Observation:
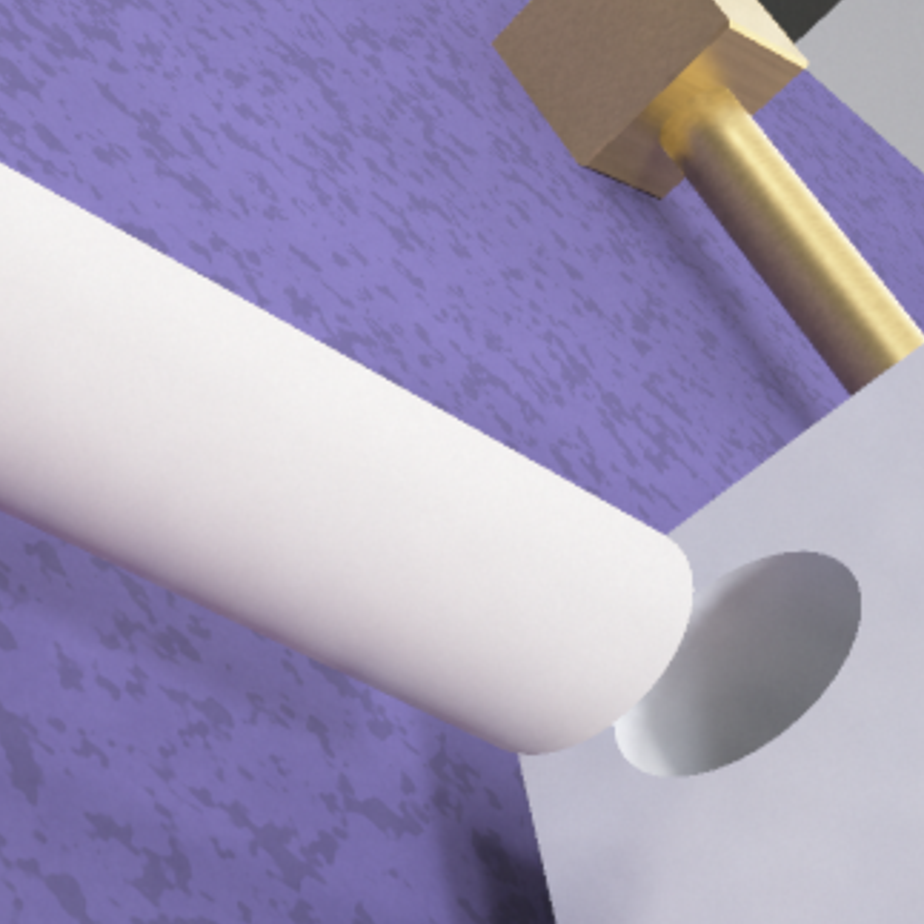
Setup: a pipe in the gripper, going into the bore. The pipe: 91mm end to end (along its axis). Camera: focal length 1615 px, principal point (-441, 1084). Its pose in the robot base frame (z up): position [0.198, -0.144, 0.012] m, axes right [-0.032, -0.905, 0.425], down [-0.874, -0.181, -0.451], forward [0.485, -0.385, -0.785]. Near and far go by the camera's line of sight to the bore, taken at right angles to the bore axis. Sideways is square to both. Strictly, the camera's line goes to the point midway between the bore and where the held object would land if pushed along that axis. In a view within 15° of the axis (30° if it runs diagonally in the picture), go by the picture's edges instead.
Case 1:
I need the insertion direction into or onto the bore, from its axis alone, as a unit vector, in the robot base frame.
[-0.23, -0.97, 0.00]
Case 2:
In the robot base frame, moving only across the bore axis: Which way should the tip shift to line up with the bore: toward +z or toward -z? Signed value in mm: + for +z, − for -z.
3
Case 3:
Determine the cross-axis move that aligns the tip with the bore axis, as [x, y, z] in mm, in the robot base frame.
[-0.2, 0.1, 3.5]
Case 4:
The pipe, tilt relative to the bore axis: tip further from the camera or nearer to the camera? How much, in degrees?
Further, 6 deg
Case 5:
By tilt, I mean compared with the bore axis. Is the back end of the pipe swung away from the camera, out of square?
No
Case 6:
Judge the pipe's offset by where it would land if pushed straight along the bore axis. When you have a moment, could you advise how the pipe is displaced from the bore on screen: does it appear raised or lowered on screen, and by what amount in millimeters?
Lowered, 3 mm
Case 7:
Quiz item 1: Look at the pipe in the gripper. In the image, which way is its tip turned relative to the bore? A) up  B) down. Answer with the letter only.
A
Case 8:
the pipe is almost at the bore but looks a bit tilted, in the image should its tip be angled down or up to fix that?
its tip should be angled down.
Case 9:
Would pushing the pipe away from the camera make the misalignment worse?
Yes
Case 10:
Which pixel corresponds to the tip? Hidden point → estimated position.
(574, 643)
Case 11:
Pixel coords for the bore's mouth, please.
(729, 665)
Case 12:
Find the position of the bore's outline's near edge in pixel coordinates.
(806, 711)
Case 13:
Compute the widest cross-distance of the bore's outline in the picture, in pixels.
292 px
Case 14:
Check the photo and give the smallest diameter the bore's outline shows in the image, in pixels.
162 px
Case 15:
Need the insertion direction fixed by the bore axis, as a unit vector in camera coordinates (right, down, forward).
[0.89, 0.37, 0.27]
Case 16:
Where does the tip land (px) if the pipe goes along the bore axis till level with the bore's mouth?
(669, 701)
